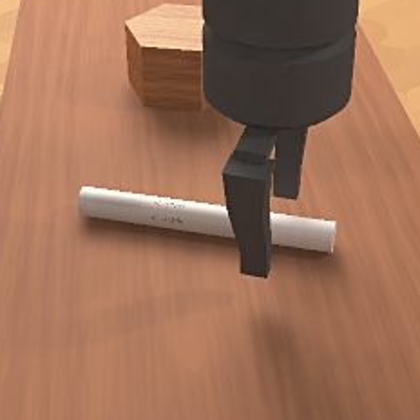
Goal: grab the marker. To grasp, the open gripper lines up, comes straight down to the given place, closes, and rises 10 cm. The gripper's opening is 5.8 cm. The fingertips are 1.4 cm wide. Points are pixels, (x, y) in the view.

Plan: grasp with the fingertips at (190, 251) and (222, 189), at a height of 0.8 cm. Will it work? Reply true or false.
true
